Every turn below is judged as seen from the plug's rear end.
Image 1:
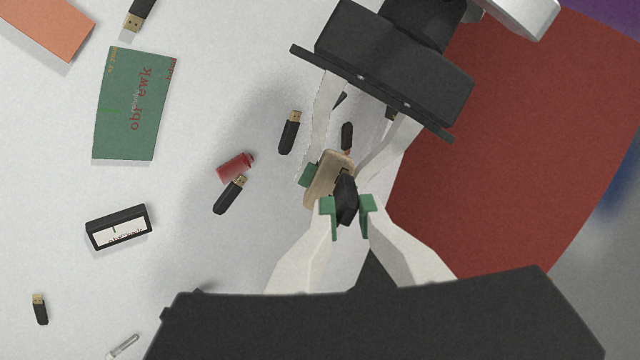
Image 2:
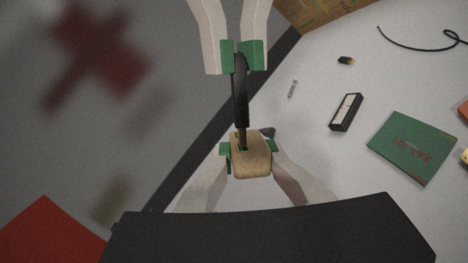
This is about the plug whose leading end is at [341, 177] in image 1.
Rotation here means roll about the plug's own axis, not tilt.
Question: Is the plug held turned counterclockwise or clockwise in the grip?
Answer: Clockwise
